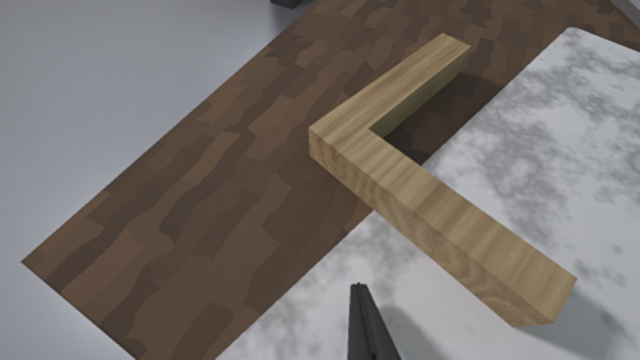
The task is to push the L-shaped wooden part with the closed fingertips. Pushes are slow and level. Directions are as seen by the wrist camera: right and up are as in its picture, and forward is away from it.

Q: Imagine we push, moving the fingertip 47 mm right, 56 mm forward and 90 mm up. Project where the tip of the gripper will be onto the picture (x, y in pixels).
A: (411, 136)

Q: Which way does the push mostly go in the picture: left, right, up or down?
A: up

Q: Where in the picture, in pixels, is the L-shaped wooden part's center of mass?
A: (409, 143)

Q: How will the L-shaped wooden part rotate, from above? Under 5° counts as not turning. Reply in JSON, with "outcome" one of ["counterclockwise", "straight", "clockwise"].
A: {"outcome": "straight"}

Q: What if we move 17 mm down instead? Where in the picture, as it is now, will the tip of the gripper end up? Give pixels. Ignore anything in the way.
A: (357, 323)

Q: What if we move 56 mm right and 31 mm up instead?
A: (464, 231)

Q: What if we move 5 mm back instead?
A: (359, 295)
